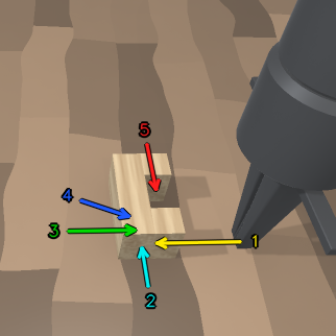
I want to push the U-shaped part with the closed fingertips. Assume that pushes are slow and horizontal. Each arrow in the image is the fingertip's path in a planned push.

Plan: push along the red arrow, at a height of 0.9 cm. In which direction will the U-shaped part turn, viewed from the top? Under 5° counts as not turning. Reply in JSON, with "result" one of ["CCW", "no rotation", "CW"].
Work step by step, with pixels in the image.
The push goes from (146, 144) to (156, 189).
In the image, it goes mostly down.
The center of mass is at (139, 204). Projected to the push's height, it's at (137, 210).
The push's line passes right of the center of mass.
Pushing down, right of the center of mass, turns it clockwise.
Answer: {"result": "CW"}
